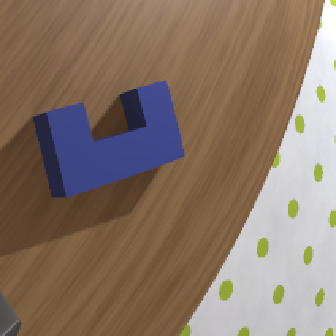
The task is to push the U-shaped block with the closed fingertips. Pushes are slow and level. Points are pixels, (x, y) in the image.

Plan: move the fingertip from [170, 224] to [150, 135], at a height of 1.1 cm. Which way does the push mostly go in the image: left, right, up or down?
up

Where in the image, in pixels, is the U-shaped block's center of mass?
[113, 142]

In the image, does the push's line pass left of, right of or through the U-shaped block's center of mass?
Right of it

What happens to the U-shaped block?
It slides, and turns counterclockwise by about 25° (seen from above).
